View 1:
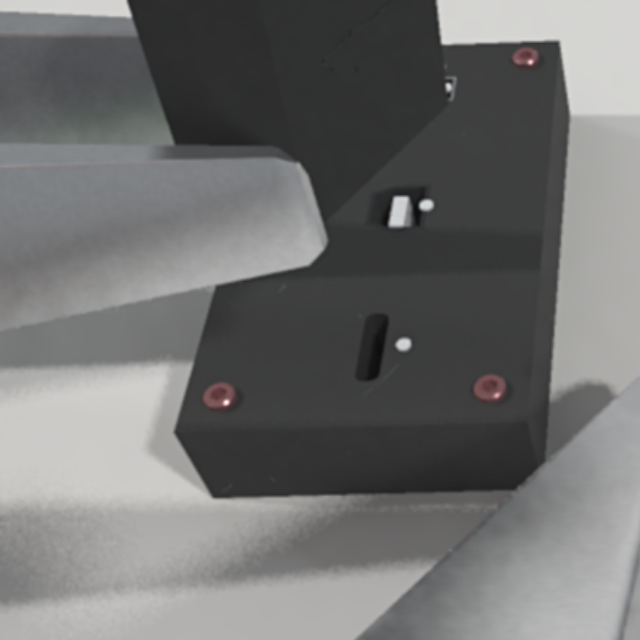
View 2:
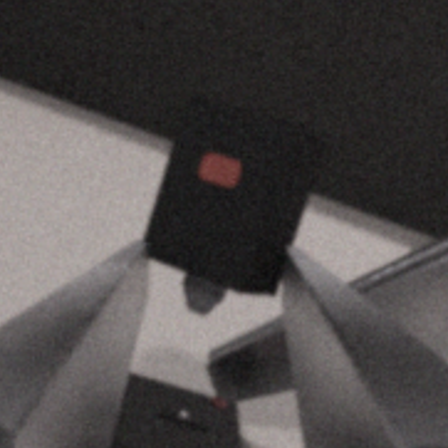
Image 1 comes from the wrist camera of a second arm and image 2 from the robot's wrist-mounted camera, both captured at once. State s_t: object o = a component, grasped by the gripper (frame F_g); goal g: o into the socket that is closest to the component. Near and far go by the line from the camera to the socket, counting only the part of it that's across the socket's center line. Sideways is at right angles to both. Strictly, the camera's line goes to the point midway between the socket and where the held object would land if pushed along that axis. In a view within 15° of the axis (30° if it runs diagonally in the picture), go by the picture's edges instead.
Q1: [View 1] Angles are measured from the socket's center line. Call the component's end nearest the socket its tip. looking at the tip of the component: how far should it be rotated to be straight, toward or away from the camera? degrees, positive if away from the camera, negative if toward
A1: -3°

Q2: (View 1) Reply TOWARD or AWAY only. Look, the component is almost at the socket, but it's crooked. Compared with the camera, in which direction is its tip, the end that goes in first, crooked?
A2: AWAY

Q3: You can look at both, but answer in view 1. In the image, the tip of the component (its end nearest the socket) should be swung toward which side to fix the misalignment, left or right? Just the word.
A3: right

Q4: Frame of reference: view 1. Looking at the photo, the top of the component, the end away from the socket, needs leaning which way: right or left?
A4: left

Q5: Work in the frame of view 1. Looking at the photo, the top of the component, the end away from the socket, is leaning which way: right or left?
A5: right

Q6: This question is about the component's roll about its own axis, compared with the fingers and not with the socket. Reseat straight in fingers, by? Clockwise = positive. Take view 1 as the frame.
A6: -27°

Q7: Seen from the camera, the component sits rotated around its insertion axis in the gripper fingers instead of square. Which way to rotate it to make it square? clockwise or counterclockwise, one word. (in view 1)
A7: counterclockwise

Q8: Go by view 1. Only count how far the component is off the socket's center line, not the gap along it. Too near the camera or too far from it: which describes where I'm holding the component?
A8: Too far from it.

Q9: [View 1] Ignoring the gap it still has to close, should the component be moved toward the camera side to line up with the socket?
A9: Yes

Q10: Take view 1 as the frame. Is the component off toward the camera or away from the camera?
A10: away from the camera

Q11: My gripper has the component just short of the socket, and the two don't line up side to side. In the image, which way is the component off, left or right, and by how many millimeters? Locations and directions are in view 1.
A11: Right, 2 mm

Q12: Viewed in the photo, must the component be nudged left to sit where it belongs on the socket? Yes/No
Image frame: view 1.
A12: Yes

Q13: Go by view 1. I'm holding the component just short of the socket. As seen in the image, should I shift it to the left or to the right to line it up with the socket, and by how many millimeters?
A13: To the left, 2 mm

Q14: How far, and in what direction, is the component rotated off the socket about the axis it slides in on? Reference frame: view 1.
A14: 30 degrees clockwise
